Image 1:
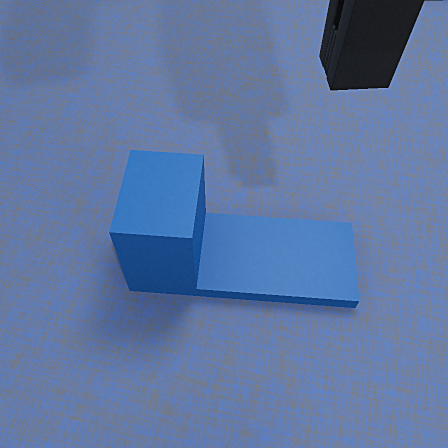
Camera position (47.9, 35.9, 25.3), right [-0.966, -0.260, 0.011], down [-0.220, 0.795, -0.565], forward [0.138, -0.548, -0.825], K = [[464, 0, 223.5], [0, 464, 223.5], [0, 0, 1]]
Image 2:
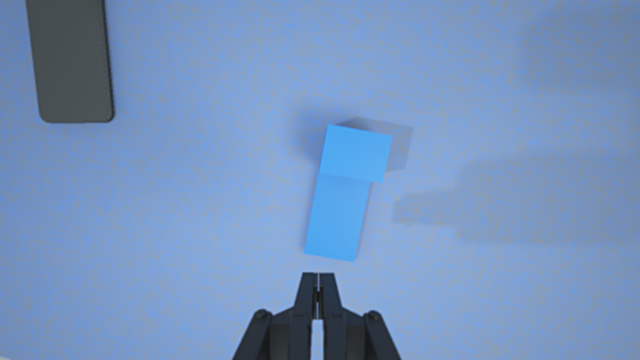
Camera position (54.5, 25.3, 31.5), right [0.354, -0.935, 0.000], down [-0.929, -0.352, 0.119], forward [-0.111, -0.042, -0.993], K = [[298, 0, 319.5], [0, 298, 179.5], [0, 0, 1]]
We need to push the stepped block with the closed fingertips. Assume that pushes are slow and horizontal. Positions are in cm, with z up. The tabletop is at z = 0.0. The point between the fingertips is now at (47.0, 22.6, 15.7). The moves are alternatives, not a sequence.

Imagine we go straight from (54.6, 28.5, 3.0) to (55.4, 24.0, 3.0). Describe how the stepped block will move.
It slides, and turns clockwise by about 20° (seen from above).

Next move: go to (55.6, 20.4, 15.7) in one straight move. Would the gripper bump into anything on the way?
No

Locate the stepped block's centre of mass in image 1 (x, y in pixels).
(195, 234)

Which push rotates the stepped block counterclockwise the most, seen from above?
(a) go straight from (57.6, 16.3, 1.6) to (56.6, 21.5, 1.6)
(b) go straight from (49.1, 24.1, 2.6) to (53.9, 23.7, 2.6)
(a)

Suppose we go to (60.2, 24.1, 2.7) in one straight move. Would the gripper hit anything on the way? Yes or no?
Yes
